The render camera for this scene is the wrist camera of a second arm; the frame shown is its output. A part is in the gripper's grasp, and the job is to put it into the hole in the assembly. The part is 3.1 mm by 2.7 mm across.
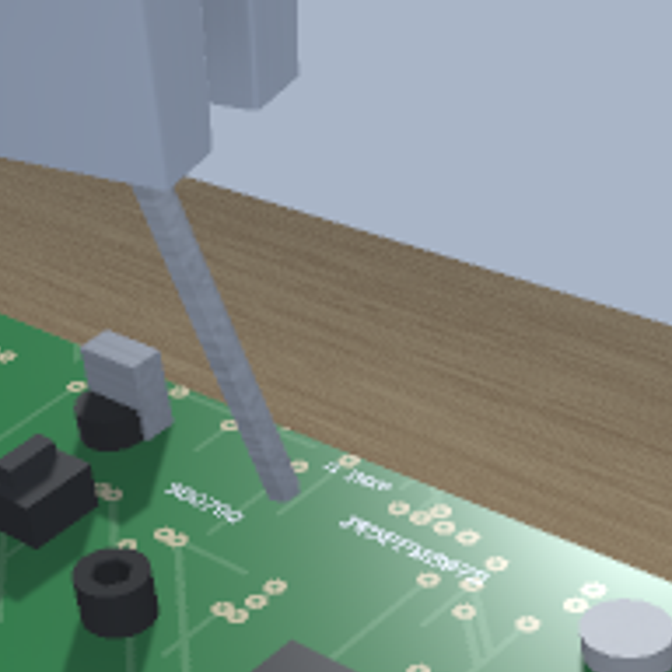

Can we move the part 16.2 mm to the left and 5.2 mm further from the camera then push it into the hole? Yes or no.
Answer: No. Tilt the part's rear end 10° to the right and 12° further from the camera, pivoting on its tip. Roll it 14° clockwise, as seen from its rear end. Then make that move, and slide it straight in.
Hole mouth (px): [111, 571]
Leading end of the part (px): [284, 491]
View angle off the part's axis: 43°
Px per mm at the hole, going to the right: 11.0
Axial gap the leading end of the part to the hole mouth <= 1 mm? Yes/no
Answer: No
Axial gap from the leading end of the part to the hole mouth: 9.6 mm
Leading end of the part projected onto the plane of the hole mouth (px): [299, 580]
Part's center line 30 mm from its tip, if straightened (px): [232, 187]
